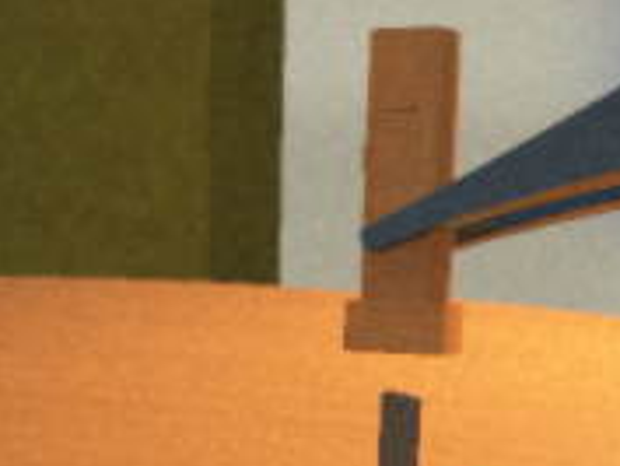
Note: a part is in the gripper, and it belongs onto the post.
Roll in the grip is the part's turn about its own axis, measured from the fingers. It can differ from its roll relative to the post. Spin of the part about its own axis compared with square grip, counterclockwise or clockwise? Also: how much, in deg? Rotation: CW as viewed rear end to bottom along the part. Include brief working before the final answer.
Across its bottom, its midline runs from (355, 349) to (451, 355)
Square in the fingers, that would run from (361, 349) to (446, 355)
So it's rolled about 13° counterclockwise
Answer: Counterclockwise, 13°

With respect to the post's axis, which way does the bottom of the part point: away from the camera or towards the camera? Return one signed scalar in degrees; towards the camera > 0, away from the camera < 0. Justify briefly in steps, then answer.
If it were straight, the part would be seen about 79° from end-on
It's seen about 87° from end-on
Its rear end leans 87 - 79 = 8° away from the camera, so its bottom points towards the camera
Answer: 8

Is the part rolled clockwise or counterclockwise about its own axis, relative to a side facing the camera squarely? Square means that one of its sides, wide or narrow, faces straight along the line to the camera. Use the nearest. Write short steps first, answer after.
Across its bottom, its midline runs from (355, 349) to (451, 355)
Square to the camera, that would run from (352, 350) to (453, 354)
So it's rolled about 19° clockwise
Answer: Clockwise

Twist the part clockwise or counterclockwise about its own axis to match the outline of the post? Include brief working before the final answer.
Across its bottom, its midline runs from (355, 349) to (451, 355)
Matched to the post, that would run from (365, 349) to (442, 355)
So it's rolled about 21° counterclockwise
Answer: Clockwise
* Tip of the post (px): (401, 392)
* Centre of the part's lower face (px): (403, 352)
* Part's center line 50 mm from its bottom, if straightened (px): (413, 97)
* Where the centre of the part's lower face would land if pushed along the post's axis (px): (401, 392)
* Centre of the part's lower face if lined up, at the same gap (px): (402, 352)
